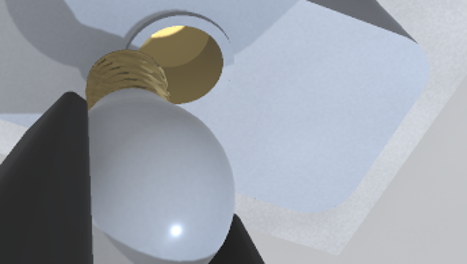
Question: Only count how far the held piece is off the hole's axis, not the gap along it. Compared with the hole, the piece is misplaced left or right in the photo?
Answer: Left
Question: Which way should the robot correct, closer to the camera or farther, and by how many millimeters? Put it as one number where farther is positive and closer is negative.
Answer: -0.9 mm
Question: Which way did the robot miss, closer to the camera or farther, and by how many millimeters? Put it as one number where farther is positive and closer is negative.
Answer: +0.9 mm
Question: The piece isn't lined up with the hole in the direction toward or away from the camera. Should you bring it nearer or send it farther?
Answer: Nearer
